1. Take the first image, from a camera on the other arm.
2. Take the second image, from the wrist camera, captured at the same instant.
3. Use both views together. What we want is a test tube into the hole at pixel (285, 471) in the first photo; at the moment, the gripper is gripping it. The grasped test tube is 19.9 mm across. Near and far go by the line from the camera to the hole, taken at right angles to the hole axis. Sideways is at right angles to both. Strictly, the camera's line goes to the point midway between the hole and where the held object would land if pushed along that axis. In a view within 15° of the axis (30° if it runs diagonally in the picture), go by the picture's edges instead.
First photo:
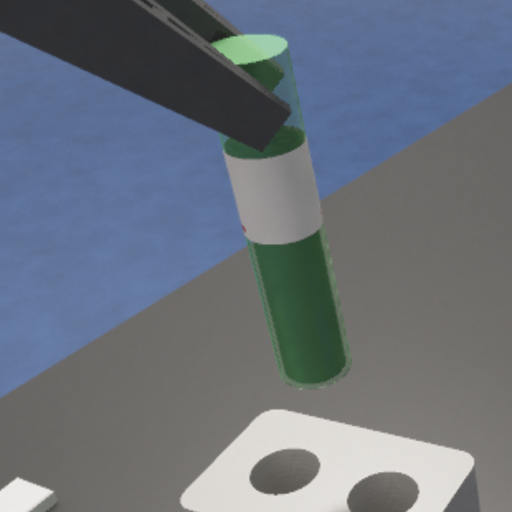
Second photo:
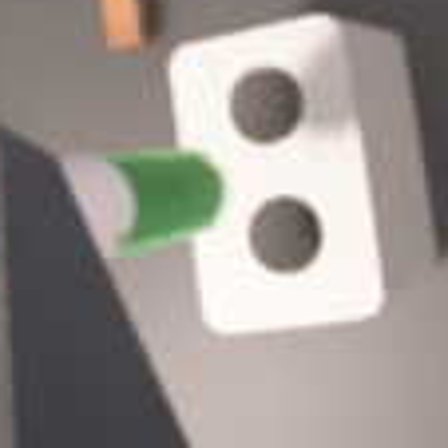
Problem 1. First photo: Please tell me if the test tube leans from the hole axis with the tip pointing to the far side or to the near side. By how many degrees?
0°
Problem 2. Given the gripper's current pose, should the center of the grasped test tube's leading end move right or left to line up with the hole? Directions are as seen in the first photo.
left
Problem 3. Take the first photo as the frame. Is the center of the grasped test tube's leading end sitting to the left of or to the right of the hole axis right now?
right
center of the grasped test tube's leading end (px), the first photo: (316, 369)
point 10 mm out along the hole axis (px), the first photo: (278, 445)
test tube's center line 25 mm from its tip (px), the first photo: (299, 295)
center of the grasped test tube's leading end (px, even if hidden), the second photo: (192, 191)
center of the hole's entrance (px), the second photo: (284, 235)
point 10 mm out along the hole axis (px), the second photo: (270, 240)
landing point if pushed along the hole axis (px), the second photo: (254, 180)
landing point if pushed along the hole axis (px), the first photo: (339, 469)
